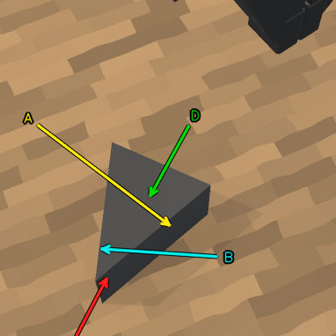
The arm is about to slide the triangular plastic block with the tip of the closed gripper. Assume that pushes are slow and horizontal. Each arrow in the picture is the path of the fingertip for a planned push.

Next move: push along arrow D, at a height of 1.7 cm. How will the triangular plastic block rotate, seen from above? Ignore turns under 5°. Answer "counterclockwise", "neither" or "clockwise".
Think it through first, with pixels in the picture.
The push goes from (188, 126) to (150, 195).
In the picture, it goes mostly down.
The center of mass is at (141, 215). Projected to the push's height, it's at (140, 211).
The push's line passes through the center of mass.
Pushing down, through the center of mass, slides it with almost no turn.
Answer: neither
